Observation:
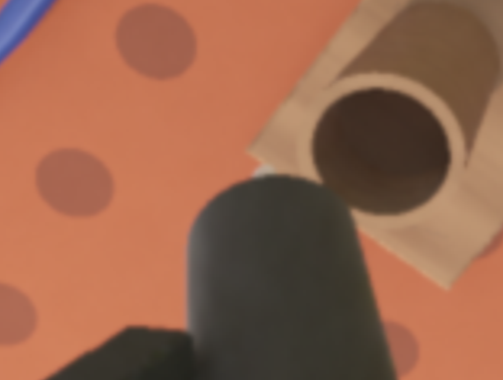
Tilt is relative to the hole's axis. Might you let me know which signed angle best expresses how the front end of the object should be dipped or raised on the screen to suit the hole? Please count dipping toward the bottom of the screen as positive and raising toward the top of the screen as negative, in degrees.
+8°
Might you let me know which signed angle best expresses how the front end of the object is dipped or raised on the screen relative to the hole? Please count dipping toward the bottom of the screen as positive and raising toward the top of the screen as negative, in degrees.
-8°
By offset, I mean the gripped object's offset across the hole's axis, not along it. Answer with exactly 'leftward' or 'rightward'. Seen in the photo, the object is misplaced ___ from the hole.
leftward
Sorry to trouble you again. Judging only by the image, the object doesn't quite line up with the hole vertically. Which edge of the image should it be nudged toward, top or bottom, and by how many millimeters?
Bottom, 1.9 mm
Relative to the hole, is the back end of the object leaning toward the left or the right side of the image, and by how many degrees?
Toward the right side, 19 degrees
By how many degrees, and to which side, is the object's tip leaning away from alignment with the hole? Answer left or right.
19 degrees, left
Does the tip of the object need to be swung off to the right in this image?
Yes.
